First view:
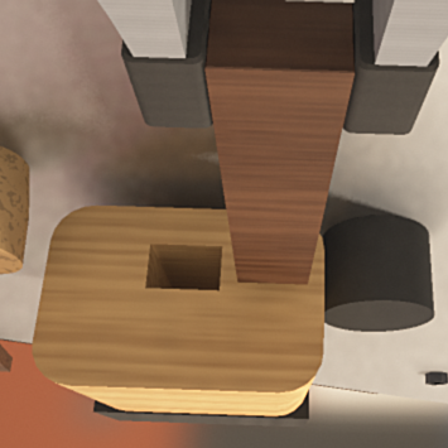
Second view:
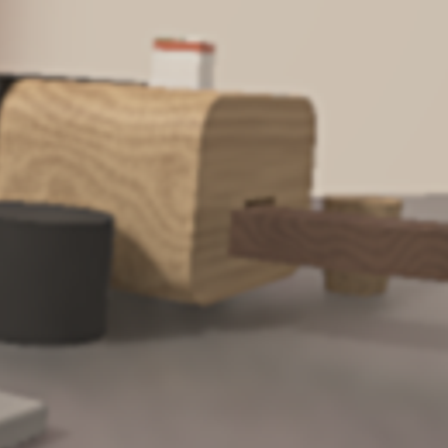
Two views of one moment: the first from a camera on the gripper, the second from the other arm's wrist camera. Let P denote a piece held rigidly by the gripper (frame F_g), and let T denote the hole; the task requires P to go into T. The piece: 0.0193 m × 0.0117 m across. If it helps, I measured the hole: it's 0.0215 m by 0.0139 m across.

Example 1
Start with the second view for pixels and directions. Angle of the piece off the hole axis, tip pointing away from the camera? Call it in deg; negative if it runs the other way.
0
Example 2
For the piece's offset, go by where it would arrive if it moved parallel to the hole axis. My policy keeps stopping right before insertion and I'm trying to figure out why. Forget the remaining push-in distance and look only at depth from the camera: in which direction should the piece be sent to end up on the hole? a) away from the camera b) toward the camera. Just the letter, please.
a
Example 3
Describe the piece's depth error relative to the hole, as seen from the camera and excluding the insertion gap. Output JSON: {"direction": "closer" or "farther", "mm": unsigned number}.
{"direction": "closer", "mm": 25.9}
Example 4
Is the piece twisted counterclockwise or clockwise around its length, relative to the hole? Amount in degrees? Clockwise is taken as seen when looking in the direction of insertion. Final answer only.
0°
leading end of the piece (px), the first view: (273, 263)
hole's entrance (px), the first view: (184, 266)
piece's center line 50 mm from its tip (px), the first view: (276, 162)
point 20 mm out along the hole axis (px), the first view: (172, 237)
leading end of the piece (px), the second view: (245, 230)
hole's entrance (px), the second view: (258, 222)
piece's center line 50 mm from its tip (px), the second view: (433, 250)
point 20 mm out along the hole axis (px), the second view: (325, 230)
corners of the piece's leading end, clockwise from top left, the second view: (231, 210), (262, 204), (258, 248), (227, 256)
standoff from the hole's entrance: 0.0077 m
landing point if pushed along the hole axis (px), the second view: (218, 226)
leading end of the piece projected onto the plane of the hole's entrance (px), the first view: (273, 273)
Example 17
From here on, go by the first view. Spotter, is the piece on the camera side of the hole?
Yes
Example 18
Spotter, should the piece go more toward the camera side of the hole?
No
